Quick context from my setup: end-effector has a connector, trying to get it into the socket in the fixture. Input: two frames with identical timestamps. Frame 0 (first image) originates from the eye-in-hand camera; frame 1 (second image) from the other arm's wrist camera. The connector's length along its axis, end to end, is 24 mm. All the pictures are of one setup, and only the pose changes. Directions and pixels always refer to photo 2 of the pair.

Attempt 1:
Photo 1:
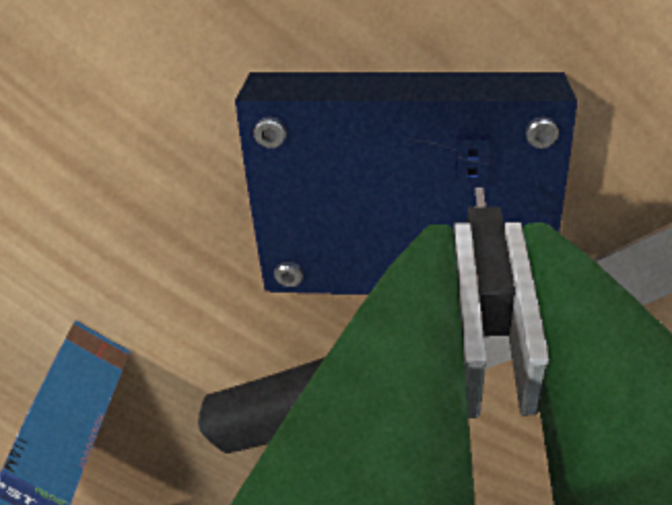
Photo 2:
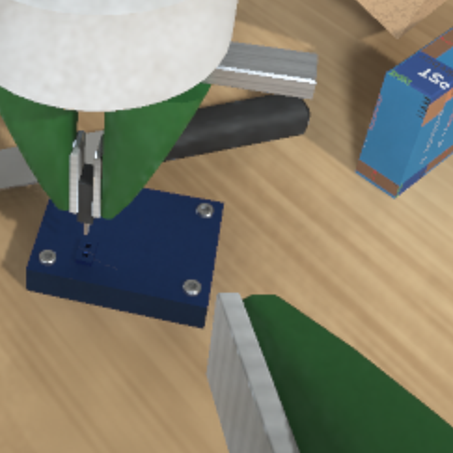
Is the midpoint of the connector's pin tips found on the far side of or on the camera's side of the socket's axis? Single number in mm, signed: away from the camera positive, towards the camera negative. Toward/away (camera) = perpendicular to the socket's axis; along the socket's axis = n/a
0.0
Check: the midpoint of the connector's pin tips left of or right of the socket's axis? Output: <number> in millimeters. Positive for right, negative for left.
0.0
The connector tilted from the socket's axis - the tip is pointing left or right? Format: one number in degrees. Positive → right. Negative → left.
0
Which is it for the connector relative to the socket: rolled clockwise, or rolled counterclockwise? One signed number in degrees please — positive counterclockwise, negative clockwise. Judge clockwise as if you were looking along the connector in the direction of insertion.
0
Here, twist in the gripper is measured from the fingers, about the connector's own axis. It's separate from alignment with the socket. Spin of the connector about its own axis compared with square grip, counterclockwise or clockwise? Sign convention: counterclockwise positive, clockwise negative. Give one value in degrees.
0
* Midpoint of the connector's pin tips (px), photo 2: [87, 228]
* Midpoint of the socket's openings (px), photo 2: [86, 249]

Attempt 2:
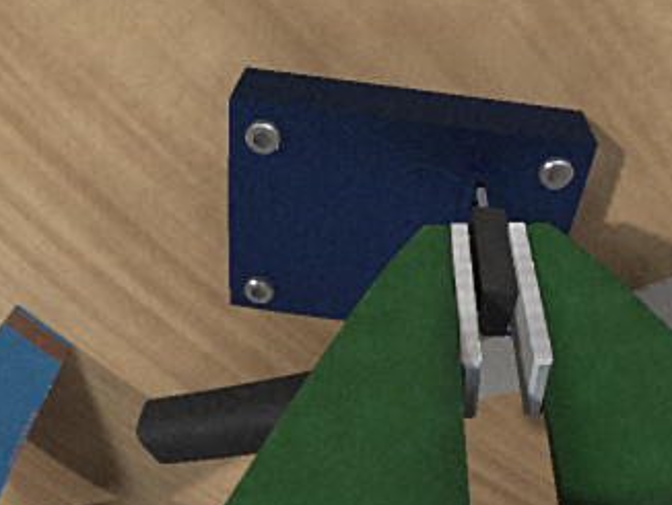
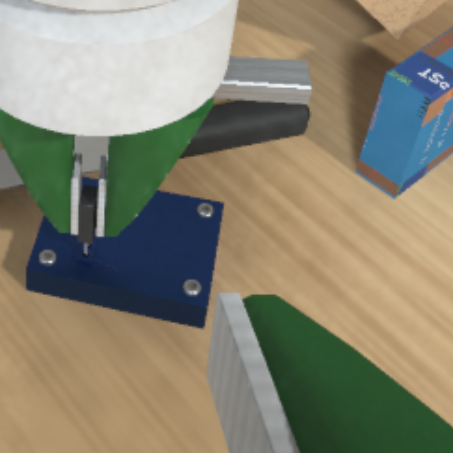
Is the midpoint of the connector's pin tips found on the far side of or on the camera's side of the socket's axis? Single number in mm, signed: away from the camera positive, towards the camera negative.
0.1
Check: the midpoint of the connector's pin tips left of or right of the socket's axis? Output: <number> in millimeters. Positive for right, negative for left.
0.1
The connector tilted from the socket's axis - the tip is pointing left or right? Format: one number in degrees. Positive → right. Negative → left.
0
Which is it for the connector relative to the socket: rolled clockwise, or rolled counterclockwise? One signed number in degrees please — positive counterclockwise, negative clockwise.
0
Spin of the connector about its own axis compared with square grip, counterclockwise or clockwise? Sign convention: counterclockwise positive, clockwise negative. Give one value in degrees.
-8
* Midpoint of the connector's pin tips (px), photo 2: [87, 248]
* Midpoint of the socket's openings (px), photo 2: [86, 249]
